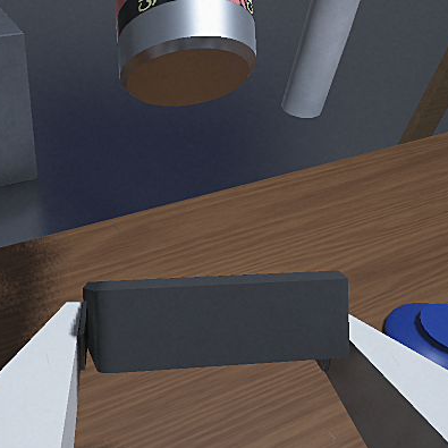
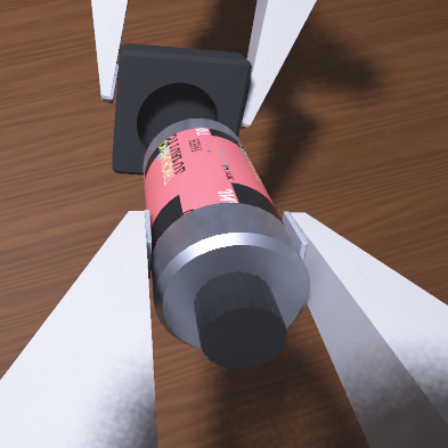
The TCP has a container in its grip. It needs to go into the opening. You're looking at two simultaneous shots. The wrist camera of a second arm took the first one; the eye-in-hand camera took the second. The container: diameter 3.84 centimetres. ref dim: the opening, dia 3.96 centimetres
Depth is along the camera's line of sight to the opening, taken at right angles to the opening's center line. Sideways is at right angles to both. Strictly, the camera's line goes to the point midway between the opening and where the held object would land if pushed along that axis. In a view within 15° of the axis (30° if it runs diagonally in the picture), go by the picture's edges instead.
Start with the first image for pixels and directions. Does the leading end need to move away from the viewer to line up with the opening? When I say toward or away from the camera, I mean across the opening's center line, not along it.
Yes
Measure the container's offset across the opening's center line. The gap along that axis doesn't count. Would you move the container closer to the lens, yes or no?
No
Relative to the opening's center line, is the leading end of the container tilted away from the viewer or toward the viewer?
Toward
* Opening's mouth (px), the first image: (192, 277)
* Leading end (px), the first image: (186, 80)
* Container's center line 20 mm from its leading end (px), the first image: (183, 10)
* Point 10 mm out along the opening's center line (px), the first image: (190, 243)
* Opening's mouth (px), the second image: (177, 123)
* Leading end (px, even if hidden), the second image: (193, 164)
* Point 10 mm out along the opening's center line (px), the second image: (179, 130)
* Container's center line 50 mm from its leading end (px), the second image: (215, 240)
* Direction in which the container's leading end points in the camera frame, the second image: [-0.02, -0.52, 0.86]
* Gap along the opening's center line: 55.8 mm
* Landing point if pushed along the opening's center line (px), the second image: (178, 119)
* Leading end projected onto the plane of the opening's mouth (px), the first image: (194, 277)
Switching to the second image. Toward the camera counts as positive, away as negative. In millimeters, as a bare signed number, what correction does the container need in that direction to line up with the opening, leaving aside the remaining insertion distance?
-2.2
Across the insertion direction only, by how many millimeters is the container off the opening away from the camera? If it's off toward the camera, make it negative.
-2.2 mm
